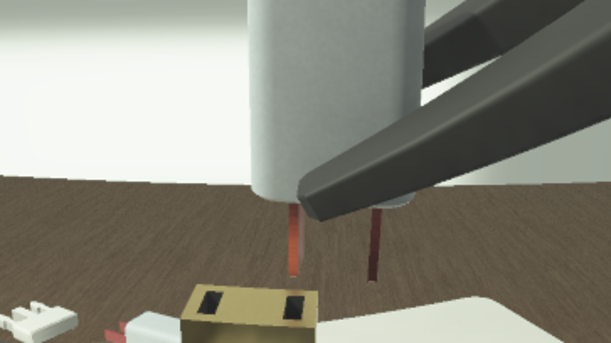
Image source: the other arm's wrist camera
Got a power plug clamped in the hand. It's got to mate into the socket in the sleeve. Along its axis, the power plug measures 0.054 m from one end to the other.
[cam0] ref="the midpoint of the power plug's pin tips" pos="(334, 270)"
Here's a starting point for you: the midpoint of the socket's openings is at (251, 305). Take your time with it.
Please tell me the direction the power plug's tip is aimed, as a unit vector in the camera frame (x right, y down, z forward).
[0.01, 0.96, 0.27]
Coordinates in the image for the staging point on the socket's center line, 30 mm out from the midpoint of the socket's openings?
(251, 110)
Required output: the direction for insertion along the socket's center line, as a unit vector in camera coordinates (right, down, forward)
[0.00, 0.99, 0.16]
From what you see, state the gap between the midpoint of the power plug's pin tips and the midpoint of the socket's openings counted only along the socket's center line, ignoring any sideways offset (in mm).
1.2 mm
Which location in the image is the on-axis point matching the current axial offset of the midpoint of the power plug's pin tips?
(251, 298)
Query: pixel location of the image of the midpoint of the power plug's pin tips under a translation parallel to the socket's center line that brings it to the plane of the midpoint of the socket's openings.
(334, 277)
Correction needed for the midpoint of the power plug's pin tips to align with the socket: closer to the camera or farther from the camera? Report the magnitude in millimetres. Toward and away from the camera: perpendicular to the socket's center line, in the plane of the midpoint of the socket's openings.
Closer, 10.3 mm
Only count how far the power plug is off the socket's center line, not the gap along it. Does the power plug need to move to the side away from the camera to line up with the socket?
No
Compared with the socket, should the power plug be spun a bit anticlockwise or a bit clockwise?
anticlockwise
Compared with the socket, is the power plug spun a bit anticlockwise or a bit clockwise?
clockwise
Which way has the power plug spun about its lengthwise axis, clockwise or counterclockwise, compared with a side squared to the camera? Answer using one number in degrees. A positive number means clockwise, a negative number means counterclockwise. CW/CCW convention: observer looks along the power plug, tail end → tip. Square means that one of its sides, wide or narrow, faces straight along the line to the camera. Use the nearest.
4.7
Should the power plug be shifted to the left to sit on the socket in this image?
Yes
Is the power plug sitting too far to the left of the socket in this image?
No
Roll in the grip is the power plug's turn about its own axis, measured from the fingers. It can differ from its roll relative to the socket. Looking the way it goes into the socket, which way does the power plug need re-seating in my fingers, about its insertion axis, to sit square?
Counterclockwise
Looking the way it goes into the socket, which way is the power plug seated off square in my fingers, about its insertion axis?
Clockwise
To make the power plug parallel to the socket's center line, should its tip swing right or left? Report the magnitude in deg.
Left, 0.6°
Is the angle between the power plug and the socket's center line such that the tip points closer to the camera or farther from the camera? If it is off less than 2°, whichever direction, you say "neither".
Farther
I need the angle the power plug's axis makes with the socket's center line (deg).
6.5°
